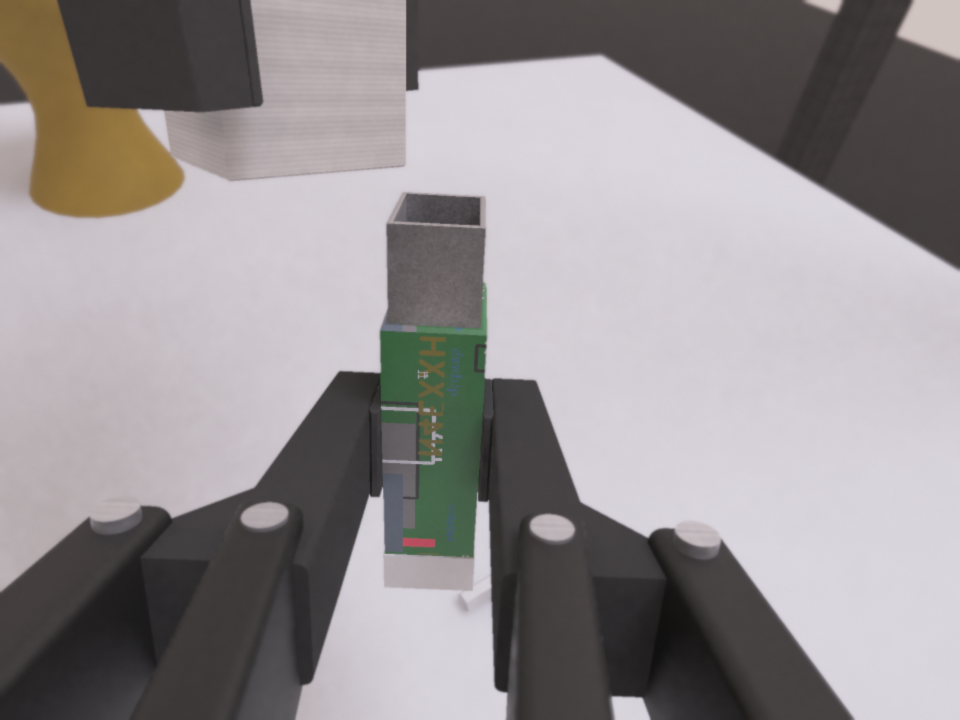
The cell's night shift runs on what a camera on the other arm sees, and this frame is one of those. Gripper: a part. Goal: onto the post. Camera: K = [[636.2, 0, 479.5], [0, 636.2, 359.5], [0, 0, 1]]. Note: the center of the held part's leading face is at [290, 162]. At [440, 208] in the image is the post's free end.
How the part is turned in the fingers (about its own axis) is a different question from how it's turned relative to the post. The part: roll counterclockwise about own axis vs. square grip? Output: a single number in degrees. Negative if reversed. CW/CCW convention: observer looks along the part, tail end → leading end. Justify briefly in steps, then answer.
Across its leading end, its midline runs from [197, 169] to [368, 157]
Square in the fingers, that would run from [228, 176] to [338, 152]
So it's rolled about 28° clockwise
Final answer: -28

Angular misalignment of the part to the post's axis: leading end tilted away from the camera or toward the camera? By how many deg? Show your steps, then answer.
If it were straight, the part would be seen about 80° from end-on
It's seen about 81° from end-on
Its tail end leans 81 - 80 = 1° away from the camera, so its leading end points toward the camera
Final answer: Toward, 1°

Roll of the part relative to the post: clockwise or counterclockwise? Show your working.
Across its leading end, its midline runs from [197, 169] to [368, 157]
Matched to the post, that would run from [262, 178] to [312, 149]
So it's rolled about 48° clockwise
Final answer: Clockwise
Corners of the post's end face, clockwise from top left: [402, 191], [485, 196], [486, 228], [386, 223]
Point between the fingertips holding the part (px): [289, 96]
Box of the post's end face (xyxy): [386, 191, 486, 228]
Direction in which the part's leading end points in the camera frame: [-0.05, 0.90, 0.44]
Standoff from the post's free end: 6.0 mm
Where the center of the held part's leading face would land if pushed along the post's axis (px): [293, 204]
